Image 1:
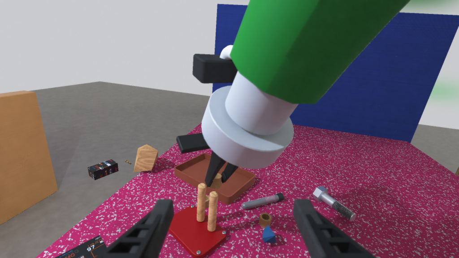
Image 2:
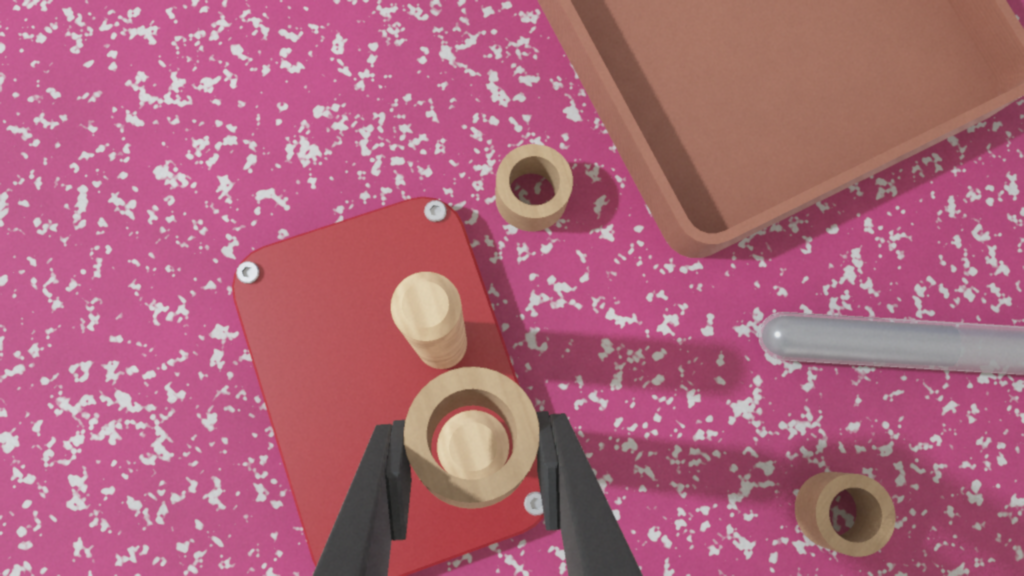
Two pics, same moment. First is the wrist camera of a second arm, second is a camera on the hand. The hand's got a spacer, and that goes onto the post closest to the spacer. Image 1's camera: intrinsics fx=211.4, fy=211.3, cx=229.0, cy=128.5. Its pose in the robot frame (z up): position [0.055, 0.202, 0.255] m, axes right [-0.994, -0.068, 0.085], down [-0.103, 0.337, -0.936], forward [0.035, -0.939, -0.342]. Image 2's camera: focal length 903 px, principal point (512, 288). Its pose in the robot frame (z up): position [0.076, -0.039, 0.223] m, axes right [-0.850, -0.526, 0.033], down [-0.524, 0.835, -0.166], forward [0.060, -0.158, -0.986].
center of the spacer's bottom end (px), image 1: (214, 185)
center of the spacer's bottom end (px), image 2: (472, 446)
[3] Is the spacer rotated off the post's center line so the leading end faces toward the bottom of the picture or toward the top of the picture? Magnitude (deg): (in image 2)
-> 7.2 degrees down
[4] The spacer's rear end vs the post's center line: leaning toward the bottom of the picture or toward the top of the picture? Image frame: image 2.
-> up
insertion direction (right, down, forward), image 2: [-0.03, 0.17, 0.99]
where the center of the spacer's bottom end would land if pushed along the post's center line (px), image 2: (473, 445)
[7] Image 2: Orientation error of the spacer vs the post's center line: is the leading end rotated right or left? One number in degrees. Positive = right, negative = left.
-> -0.4
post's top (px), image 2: (473, 446)
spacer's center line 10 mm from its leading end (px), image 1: (214, 178)
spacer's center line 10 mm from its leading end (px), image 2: (472, 437)
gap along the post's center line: 11.7 mm
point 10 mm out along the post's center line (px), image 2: (472, 447)
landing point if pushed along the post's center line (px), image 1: (214, 192)
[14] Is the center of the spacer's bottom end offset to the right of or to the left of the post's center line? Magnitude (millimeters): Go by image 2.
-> 0.0 mm
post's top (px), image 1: (214, 192)
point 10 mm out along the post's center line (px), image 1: (214, 186)
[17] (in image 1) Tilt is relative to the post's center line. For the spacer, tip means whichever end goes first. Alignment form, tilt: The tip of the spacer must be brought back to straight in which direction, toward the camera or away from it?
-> The tip must be brought back 6.6° away from the camera.
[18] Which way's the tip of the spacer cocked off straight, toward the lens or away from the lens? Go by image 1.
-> Toward
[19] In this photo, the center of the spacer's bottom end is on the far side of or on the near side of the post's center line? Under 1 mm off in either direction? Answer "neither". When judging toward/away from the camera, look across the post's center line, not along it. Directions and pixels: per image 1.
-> neither
